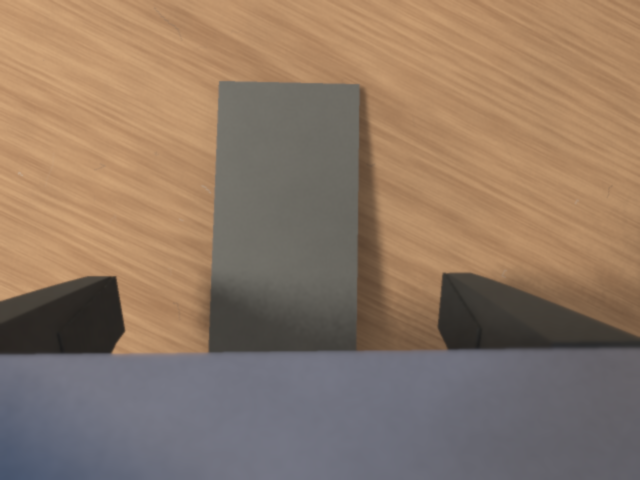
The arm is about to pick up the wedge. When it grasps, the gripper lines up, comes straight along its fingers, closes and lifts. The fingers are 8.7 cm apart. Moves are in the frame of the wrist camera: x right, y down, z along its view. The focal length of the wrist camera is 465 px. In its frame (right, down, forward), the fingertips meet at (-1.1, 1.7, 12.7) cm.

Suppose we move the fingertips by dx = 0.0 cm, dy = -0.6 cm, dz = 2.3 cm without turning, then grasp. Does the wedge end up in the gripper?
Yes.

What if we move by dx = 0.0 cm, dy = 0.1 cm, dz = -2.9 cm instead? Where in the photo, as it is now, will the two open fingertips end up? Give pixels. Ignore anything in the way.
(63, 328) and (474, 323)

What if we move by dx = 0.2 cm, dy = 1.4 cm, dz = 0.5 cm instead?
(135, 351) and (441, 348)
